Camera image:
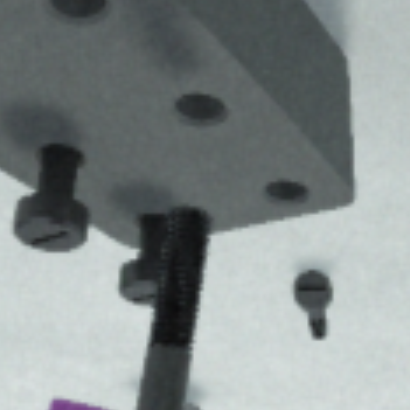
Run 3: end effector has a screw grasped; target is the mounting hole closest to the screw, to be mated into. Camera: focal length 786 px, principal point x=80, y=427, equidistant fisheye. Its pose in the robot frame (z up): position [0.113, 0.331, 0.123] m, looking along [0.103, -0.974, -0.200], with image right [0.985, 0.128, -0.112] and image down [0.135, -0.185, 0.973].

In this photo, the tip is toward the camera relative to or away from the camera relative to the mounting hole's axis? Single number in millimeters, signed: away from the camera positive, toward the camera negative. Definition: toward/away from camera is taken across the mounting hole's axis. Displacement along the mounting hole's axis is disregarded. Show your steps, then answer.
Tip at x=190, y=215, mounting hole at x=199, y=110
Gap along the axis ≈ 21.7 mm
Pushed straight in, it lands at x=197, y=113
Its miss has a component of 2.3 px away from the camera
Scale that way ≈ 3.07 px/mm
Offset = 2.3 / 3.07 = 0.7 mm
Answer: 0.7

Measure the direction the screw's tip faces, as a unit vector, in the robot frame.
[0.06, 0.06, -1.00]

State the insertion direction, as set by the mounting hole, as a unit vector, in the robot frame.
[0.00, 0.00, -1.00]

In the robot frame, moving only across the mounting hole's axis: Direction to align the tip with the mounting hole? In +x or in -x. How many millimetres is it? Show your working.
Move right ≈ 0.3 mm, along [0.97, 0.23, 0.00]
Move away from the camera ≈ -0.8 mm, along [0.23, -0.97, 0.00]
x: 0.3 × 0.97 + -0.8 × 0.23 = 0.1 mm
Answer: +x, 0.1 mm

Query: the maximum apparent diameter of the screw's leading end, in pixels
45 px

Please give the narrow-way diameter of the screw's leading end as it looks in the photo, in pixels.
19 px

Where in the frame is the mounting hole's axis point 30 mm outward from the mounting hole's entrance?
x=190, y=256

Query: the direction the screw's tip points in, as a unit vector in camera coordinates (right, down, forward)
[0.18, -0.97, 0.15]
